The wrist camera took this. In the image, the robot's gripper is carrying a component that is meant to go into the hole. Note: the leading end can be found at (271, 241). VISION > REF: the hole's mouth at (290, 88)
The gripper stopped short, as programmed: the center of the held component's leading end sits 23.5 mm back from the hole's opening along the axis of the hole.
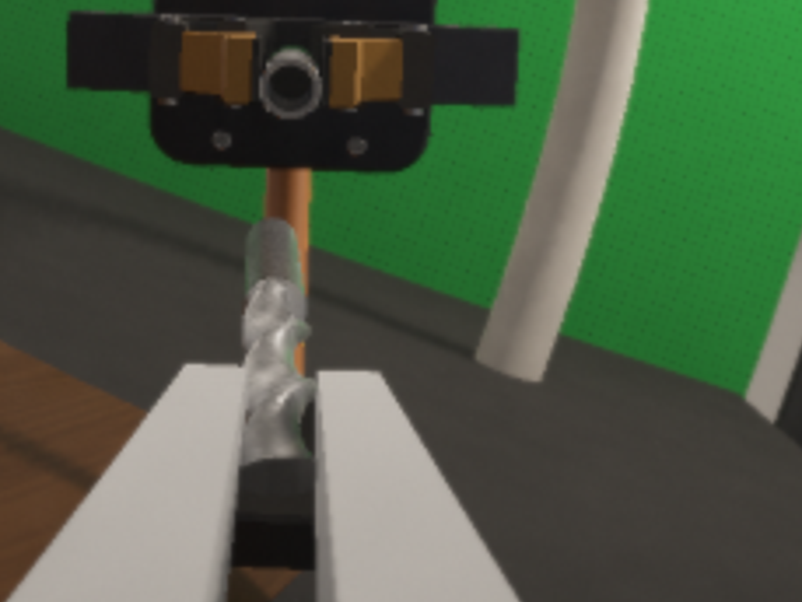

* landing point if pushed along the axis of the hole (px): (274, 215)
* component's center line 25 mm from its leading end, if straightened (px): (268, 276)
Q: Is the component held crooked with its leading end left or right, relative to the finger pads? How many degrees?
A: 2° left
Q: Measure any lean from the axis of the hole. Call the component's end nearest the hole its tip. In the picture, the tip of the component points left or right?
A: left
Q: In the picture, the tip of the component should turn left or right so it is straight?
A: right
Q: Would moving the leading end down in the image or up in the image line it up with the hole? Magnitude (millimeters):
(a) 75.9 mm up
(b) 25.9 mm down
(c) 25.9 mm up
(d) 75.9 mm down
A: c
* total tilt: 2°
